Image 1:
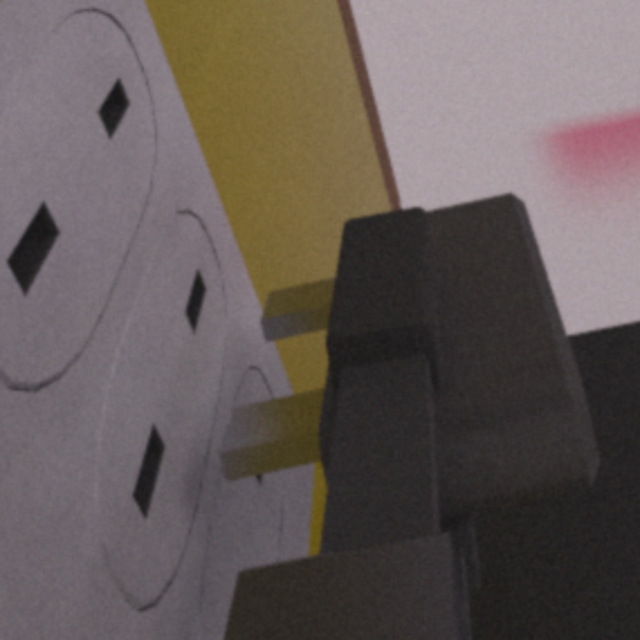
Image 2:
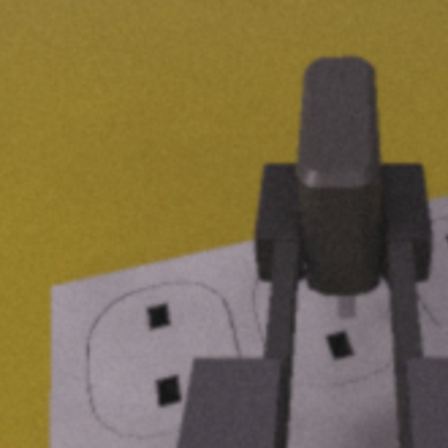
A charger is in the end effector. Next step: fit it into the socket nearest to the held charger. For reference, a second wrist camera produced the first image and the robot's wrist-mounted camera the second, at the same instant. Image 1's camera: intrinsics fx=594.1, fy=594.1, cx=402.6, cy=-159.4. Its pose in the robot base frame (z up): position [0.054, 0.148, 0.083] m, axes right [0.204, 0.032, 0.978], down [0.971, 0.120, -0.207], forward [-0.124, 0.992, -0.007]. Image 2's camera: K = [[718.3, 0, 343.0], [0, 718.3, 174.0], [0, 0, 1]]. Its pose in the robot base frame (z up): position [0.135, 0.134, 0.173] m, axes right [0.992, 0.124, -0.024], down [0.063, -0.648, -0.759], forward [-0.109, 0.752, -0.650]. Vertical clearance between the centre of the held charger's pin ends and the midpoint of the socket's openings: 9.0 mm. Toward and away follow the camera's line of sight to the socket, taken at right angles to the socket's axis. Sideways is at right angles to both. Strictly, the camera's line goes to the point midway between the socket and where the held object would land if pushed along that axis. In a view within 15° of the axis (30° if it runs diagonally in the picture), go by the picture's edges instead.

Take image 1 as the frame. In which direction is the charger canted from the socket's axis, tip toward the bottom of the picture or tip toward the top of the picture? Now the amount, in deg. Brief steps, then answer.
Tip at (248, 372)
30 mm back along its center line: (434, 332)
If it were straight, that would be at (435, 334)
The difference has a component of 2.3 px toward the top of the picture
At about 8.27 px/mm, that's 2.3 / 8.27 = 0.3 mm
Its rear end leans asin(0.3 / 30) = 1° that way, so its tip points toward the bottom of the picture
Answer: down, 1 degree
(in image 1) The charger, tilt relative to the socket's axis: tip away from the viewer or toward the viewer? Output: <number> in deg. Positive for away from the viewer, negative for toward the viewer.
1
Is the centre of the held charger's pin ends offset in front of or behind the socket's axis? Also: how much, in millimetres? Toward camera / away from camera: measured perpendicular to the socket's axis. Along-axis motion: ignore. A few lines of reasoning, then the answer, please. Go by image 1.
Image 1: tip at (248, 372), socket at (175, 375)
Image 2: tip at (347, 272), socket at (327, 310)
Let g be the gap along the axis, d the offset away from image 1's camera, and s the offset downward in image 1
s ≈ 1.5 mm
In image 1 it looks 10.9 mm out along the axis: 0.91 g + 0.41 d = 10.9
In image 2 it looks 5.5 mm across the axis (right is positive): 0.68 d + 0.73 s = 5.5
Solving: g = 9.1 mm, d = 6.5 mm
Answer: behind, 6.5 mm
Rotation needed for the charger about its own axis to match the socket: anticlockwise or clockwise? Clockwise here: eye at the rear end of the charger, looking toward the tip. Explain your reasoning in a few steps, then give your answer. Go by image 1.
Across its tip, its midline runs from (245, 360) to (251, 385)
Matched to the socket, that would run from (244, 364) to (252, 381)
So it's rolled about 17° clockwise
Answer: anticlockwise
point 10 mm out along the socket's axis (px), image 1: (240, 361)
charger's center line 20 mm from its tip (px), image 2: (344, 213)
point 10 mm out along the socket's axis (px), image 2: (325, 283)
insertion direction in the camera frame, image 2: [0.02, 0.76, 0.65]
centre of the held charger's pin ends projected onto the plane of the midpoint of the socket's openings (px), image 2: (348, 297)
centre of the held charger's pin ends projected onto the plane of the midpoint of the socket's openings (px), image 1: (192, 384)
